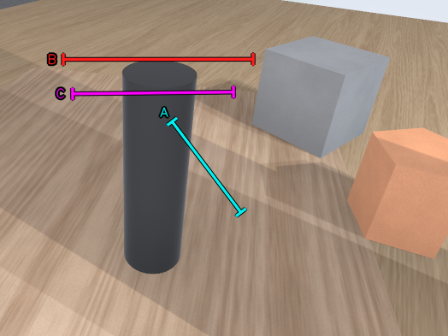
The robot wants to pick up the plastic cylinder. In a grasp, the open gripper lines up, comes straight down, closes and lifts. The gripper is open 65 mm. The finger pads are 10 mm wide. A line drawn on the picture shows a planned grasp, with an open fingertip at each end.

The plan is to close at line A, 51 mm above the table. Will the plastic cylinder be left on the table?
Yes.
